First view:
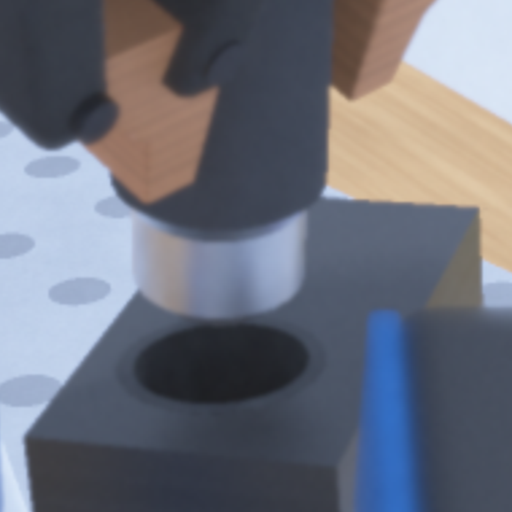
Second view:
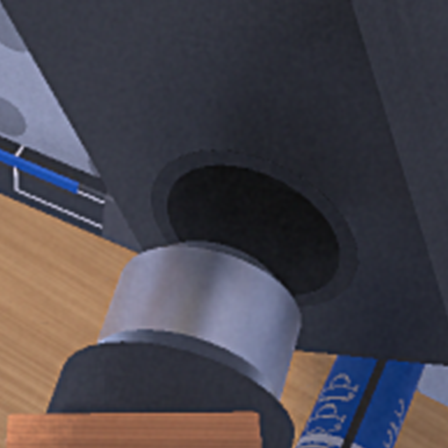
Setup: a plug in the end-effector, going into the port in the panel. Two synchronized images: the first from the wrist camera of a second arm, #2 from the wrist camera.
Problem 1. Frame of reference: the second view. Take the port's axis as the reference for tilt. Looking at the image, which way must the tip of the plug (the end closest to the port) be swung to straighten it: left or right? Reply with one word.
right
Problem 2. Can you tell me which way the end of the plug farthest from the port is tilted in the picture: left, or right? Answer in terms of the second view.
Right
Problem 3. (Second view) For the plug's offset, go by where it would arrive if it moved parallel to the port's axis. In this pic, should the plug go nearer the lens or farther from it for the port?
Farther
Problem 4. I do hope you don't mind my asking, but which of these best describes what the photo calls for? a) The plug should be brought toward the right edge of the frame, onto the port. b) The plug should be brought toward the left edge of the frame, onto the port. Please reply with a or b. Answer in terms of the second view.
a
